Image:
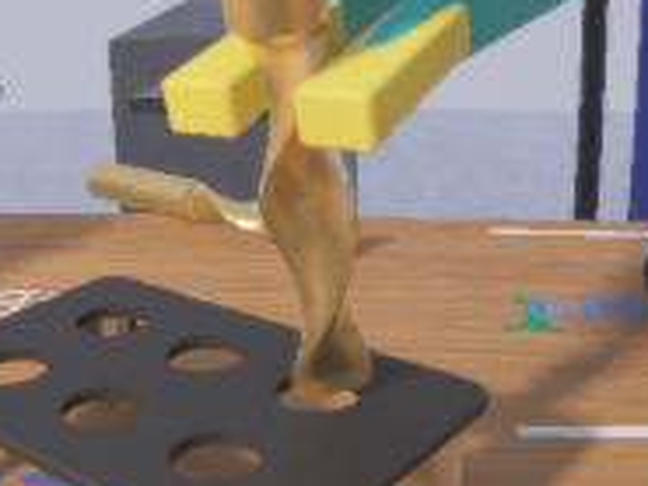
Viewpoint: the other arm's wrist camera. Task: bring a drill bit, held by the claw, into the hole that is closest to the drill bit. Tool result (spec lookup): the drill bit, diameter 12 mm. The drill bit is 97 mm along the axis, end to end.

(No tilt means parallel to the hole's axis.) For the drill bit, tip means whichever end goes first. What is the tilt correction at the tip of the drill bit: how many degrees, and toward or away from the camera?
13.9° toward the camera
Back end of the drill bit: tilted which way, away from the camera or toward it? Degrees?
Toward the camera, 13.9°
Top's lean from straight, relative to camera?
13.9° toward the camera.
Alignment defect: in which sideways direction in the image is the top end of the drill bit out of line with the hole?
Left
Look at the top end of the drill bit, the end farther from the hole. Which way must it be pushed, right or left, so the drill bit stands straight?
Right
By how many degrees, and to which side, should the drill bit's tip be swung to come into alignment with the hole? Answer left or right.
5.9 degrees, left
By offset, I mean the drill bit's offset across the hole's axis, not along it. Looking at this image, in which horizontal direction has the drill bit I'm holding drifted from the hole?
To the right.
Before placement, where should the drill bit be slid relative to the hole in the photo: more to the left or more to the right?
It should be slid more to the left.
